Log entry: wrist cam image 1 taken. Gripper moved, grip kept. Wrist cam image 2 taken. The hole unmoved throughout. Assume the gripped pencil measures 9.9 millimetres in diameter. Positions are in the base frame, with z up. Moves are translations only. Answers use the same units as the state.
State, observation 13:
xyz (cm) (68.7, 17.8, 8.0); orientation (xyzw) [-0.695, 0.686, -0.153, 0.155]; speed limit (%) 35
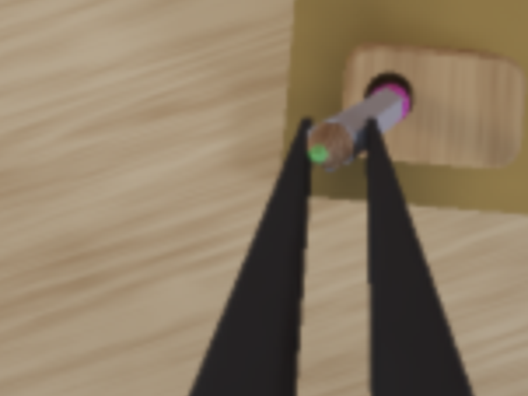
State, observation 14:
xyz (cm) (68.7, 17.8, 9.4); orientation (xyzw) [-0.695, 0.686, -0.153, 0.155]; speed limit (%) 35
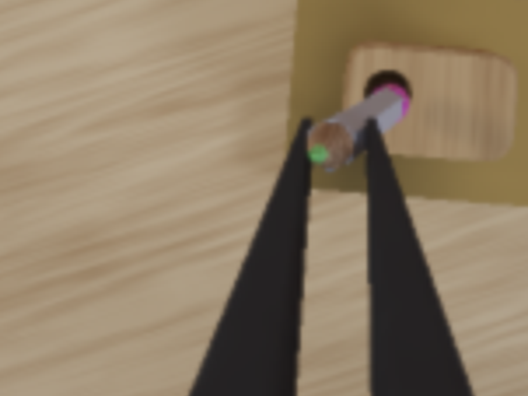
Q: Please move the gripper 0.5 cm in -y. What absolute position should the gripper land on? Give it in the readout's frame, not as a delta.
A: (68.7, 17.3, 9.4)
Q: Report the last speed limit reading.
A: 35%
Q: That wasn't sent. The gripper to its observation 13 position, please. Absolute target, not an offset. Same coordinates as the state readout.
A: (68.7, 17.8, 8.0)
